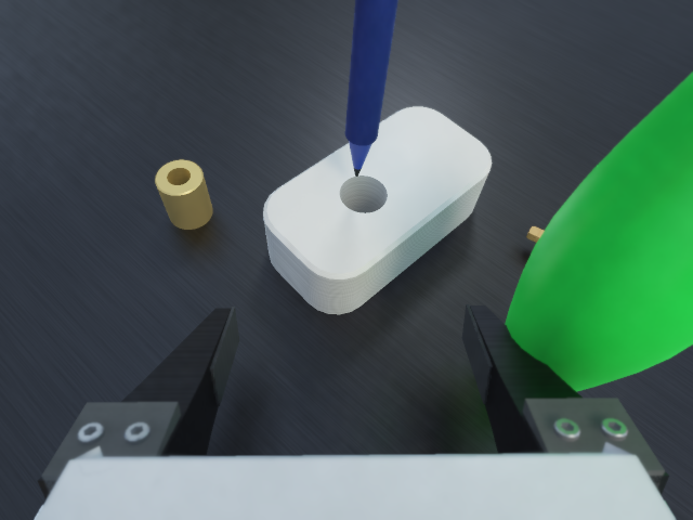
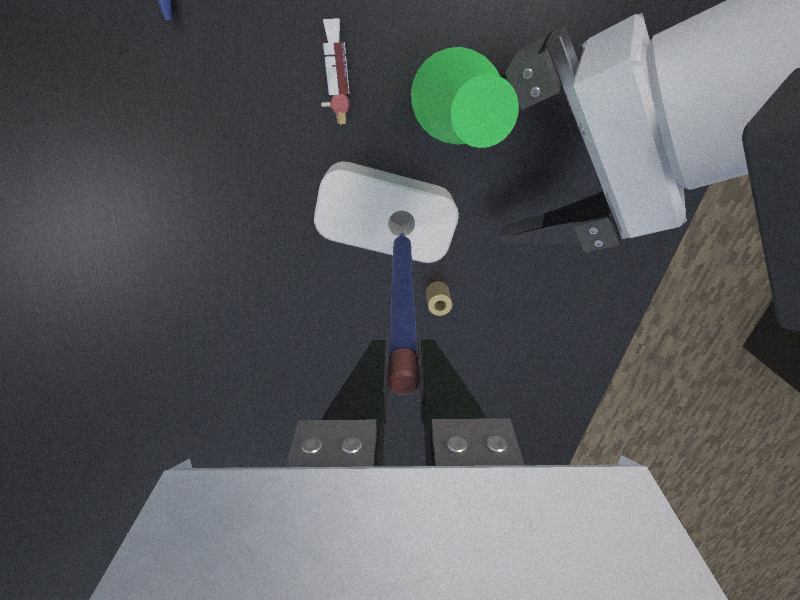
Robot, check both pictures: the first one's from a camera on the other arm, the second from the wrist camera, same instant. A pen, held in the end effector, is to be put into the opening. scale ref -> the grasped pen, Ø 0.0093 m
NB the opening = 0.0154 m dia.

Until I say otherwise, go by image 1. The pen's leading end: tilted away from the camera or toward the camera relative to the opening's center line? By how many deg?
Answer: 1.0° toward
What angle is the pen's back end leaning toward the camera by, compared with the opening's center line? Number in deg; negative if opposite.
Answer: -1.0
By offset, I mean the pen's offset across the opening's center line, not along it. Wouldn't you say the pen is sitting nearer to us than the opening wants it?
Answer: No
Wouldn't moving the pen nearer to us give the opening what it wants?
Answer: Yes
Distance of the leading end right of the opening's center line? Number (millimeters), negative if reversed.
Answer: -2.8
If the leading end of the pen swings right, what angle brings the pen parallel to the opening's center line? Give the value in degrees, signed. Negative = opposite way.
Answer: +0.6
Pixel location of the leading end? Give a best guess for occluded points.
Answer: (356, 175)
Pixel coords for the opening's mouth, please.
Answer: (363, 193)
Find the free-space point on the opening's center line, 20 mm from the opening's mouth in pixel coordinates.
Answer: (368, 149)
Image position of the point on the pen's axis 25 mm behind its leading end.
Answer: (363, 112)
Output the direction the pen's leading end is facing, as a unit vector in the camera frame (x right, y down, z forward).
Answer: [-0.06, 0.54, 0.84]
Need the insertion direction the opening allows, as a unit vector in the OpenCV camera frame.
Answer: [-0.05, 0.53, 0.85]
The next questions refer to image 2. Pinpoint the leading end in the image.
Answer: (402, 233)
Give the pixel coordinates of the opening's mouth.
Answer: (401, 223)
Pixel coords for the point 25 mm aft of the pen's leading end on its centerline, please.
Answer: (402, 249)
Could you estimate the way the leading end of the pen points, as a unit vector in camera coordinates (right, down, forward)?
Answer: [0.00, -0.48, 0.88]
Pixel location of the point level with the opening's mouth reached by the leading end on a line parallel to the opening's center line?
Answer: (401, 228)
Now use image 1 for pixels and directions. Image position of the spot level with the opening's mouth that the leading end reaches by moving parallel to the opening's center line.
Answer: (355, 189)
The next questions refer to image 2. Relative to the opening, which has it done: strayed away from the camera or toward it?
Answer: away
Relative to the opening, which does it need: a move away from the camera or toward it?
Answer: toward
